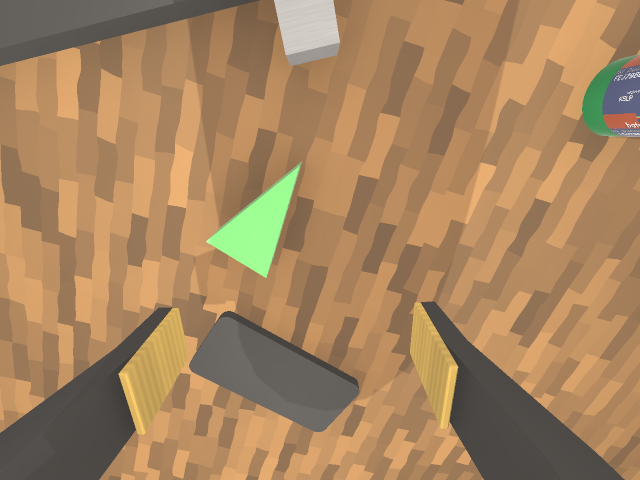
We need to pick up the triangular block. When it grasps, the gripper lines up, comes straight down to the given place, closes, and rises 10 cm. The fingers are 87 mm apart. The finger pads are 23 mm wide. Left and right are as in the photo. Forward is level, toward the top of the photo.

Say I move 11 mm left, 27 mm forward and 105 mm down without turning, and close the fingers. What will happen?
It's held firmly, and lifts cleanly.

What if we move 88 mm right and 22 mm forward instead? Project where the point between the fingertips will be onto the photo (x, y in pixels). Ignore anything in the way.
[541, 278]

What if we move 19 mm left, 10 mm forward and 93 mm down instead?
[278, 230]

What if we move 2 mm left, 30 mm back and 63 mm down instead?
[302, 308]

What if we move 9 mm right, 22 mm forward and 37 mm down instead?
[320, 242]

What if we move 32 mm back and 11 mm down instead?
[301, 374]

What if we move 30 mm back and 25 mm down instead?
[302, 349]

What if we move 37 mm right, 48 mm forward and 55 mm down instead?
[376, 180]

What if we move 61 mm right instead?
[456, 330]
